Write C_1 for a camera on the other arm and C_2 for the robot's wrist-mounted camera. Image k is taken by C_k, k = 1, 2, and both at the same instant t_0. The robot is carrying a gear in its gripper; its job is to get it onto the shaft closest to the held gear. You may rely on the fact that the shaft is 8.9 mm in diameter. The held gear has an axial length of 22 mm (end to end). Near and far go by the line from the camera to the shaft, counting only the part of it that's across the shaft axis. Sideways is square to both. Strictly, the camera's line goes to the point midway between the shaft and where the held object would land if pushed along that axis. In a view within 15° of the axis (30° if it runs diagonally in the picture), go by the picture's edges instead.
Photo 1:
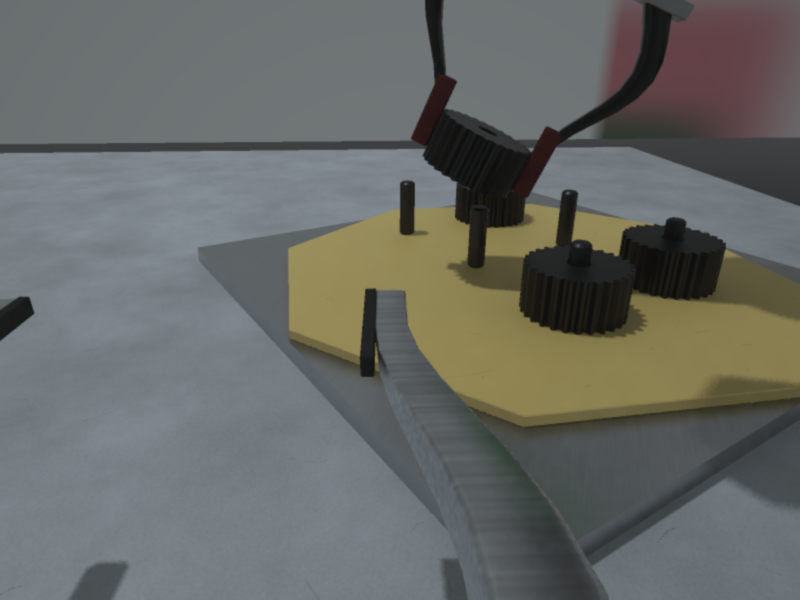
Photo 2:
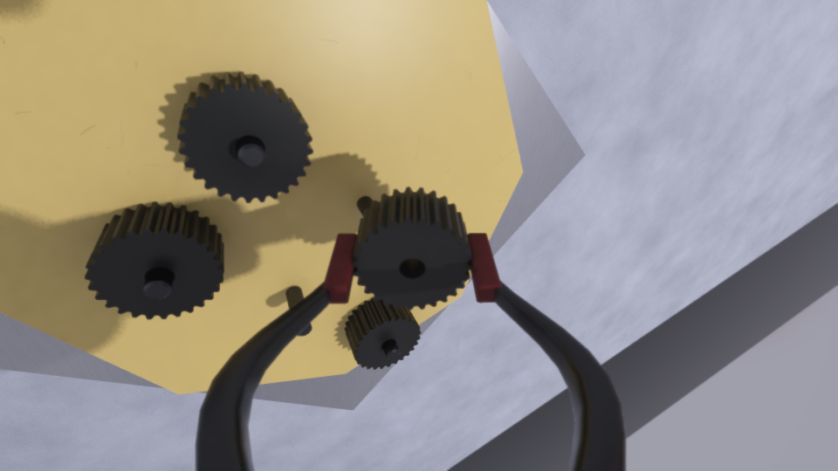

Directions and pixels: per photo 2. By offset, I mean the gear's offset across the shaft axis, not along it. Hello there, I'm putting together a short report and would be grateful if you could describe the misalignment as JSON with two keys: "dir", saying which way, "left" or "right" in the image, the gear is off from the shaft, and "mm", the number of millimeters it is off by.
{"dir": "right", "mm": 10}

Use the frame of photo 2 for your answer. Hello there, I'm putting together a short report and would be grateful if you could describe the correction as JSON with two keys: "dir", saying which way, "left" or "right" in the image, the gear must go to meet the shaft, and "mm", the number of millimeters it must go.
{"dir": "left", "mm": 10}

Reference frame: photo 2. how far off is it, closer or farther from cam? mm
closer, 4 mm

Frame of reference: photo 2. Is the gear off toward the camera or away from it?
toward

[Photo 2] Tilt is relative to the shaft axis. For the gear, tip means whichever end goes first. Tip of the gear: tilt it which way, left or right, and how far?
21° to the left

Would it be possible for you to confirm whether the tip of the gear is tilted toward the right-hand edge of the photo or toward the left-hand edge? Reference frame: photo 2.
It is tilted toward the right-hand edge.
